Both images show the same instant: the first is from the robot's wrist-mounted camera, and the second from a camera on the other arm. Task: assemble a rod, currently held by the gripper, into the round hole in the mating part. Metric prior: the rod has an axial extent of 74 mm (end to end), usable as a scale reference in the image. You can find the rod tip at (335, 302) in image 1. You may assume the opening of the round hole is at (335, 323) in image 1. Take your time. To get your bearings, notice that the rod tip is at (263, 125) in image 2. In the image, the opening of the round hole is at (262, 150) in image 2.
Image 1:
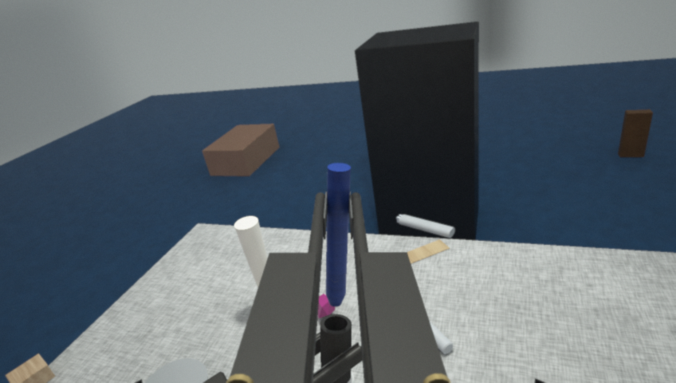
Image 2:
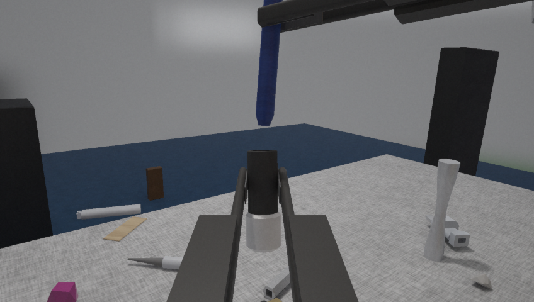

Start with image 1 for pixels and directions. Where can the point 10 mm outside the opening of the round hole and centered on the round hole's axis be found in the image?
(335, 307)
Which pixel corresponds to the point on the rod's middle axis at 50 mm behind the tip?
(337, 216)
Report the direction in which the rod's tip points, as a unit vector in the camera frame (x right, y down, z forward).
[-0.02, 0.91, 0.42]
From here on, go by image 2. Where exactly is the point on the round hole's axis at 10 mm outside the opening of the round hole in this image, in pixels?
(261, 132)
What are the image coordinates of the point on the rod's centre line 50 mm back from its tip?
(270, 32)
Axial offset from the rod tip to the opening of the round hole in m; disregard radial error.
0.0135 m
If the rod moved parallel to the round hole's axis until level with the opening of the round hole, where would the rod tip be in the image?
(264, 150)
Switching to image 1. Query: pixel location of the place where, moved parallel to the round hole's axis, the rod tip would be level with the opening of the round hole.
(335, 325)
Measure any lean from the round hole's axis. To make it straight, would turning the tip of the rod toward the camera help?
Yes
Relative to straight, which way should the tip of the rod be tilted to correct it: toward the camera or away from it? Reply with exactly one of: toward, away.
toward
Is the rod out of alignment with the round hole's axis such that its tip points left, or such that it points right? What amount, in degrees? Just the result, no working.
Left, 1.5 degrees
